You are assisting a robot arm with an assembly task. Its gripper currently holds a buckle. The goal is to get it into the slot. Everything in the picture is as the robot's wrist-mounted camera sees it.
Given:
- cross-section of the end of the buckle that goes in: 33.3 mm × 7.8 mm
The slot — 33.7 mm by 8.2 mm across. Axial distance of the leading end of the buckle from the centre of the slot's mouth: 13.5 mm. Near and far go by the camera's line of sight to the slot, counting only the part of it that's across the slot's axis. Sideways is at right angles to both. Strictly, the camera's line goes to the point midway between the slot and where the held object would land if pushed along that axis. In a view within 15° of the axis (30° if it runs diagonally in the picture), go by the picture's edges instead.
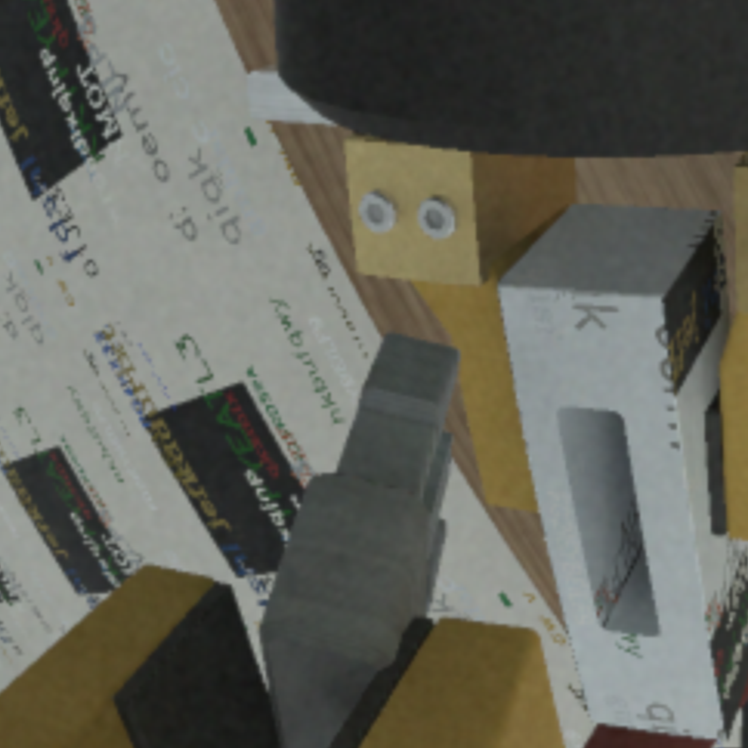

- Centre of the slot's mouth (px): [609, 529]
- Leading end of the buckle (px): [416, 442]
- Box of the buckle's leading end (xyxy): [380, 330, 461, 537]
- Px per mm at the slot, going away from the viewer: 6.1
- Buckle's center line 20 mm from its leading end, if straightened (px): [324, 556]
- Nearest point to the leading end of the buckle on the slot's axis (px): [571, 601]
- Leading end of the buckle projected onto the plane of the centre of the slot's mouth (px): [469, 379]
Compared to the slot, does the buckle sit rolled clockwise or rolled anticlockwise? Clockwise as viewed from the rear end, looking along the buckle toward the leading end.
Clockwise
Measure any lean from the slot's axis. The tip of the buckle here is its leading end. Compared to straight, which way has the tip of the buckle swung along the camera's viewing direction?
Toward the camera
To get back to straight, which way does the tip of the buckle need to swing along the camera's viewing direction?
Away from the camera
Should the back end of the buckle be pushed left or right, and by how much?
Left, 16°
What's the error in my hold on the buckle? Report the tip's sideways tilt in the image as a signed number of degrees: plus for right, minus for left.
-16°
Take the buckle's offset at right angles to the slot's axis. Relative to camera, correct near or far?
Far
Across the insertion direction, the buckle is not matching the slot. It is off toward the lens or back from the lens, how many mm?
Toward the lens, 7 mm.
